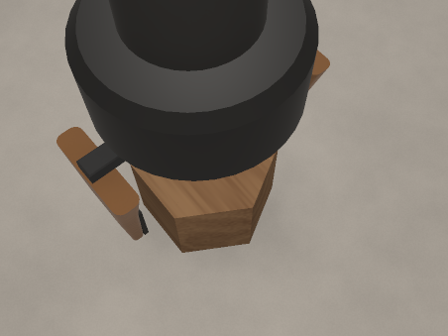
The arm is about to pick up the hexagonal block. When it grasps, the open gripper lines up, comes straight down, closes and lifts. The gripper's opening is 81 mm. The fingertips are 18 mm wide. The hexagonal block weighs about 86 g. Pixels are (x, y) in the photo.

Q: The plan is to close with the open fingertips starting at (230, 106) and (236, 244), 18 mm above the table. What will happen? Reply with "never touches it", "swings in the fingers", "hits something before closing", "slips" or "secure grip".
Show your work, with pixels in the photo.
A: Way in: clear.
The fingers overlap it by 27 mm from their tips.
Width at the pads: 61 mm
Once gripped, the pads press on it head-on.
Weight: about 86 g
Center of mass: (206, 176), 14 mm horizontally from the middle of where it's gripped
The pads can hold that.
Answer: secure grip
